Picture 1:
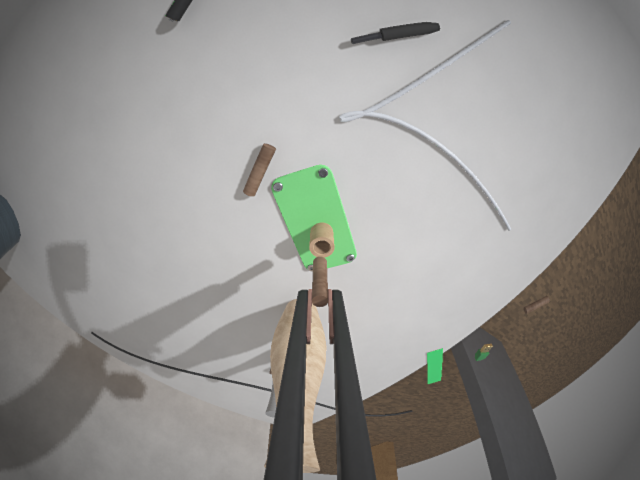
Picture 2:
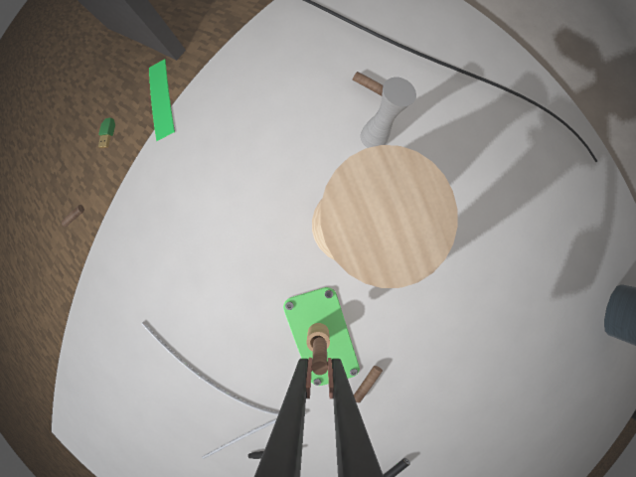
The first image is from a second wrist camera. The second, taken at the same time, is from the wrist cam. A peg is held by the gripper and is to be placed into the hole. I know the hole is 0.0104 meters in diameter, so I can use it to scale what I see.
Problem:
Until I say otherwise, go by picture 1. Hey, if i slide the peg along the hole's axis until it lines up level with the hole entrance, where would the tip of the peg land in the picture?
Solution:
[320, 252]

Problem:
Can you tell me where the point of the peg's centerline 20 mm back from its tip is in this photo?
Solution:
[320, 283]

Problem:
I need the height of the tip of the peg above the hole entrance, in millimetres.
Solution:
10 mm

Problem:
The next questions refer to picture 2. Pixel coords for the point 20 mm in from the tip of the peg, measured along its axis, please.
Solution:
[319, 356]

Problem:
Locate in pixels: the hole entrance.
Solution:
[318, 342]

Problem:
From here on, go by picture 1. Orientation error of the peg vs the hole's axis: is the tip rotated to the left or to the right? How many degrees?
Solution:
0°

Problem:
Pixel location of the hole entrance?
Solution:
[321, 247]

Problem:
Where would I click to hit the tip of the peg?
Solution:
[320, 262]

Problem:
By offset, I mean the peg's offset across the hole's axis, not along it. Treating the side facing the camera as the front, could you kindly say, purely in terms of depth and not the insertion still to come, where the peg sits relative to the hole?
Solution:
Behind it

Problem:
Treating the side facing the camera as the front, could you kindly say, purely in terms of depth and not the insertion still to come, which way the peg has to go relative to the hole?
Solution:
Toward the front

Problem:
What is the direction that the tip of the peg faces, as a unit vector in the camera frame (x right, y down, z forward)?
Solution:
[0.00, -0.54, 0.84]

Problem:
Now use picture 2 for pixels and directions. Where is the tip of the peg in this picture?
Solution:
[320, 343]

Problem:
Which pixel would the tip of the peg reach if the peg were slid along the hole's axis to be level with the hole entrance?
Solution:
[320, 337]

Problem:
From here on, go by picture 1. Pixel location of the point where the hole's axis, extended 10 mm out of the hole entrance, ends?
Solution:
[322, 256]

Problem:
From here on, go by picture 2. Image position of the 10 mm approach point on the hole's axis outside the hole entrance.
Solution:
[318, 348]
